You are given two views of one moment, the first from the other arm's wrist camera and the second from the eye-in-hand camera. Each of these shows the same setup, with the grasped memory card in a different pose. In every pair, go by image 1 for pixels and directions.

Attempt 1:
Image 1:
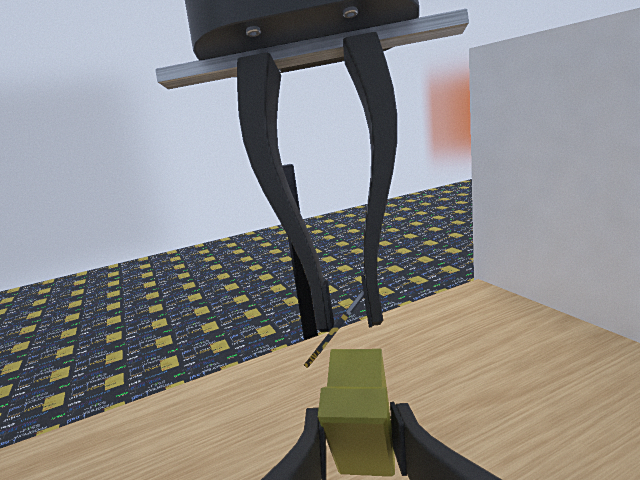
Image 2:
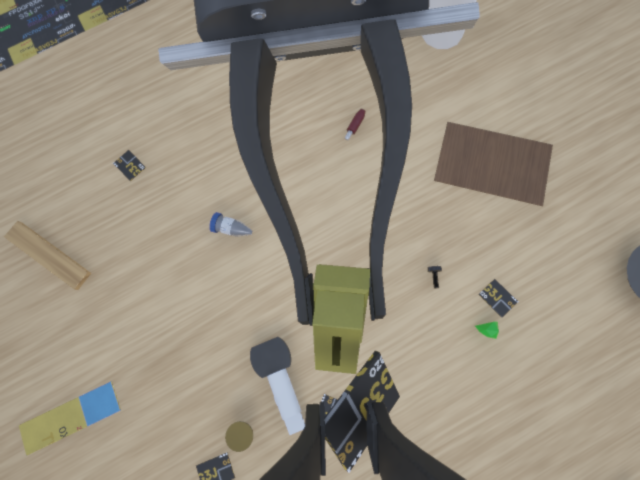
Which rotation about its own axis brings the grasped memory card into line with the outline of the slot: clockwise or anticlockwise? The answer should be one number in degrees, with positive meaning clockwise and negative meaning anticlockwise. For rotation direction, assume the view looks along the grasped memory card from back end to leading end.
+28
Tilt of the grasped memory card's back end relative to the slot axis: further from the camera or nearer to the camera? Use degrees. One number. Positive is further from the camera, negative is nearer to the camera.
-9
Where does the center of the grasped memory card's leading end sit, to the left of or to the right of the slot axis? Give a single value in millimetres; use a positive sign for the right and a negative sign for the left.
-19.0
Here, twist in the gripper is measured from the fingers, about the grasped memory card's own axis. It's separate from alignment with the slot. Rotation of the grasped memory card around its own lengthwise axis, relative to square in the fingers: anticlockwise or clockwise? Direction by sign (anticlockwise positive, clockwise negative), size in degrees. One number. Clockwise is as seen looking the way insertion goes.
+27
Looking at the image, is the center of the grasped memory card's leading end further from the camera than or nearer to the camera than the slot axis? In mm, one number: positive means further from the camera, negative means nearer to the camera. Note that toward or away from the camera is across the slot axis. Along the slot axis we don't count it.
+1.9
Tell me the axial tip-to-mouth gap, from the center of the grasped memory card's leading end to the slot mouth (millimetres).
6.9

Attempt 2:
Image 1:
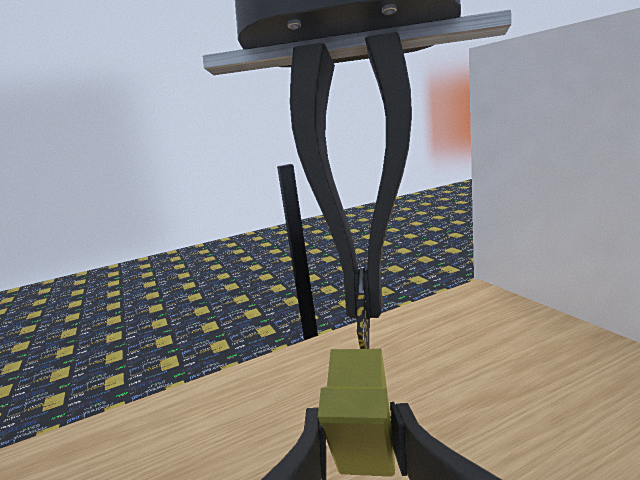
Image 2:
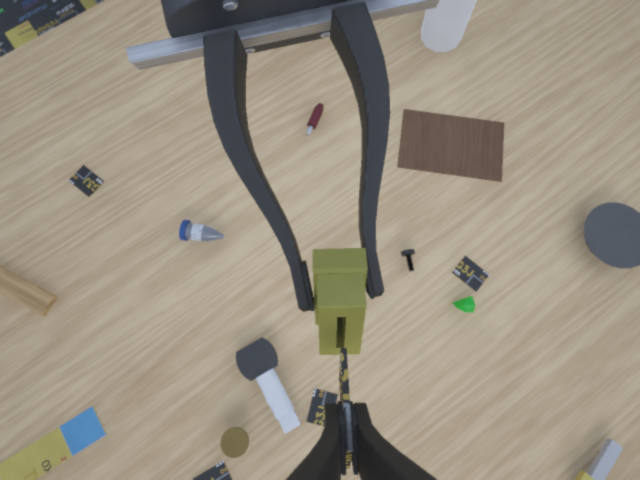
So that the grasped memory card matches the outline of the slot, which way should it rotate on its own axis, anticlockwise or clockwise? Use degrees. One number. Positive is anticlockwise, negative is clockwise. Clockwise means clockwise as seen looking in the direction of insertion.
0
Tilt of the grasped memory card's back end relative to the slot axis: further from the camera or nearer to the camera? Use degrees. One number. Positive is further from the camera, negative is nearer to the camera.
0
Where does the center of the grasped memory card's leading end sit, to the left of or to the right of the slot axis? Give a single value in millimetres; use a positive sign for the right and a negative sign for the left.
0.0
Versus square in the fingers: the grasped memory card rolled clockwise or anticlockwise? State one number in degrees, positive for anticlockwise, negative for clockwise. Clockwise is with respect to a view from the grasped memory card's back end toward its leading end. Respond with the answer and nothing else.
0
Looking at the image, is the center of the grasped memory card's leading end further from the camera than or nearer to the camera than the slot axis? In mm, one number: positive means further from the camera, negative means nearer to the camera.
0.0
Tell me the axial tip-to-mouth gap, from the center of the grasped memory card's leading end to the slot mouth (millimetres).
11.4
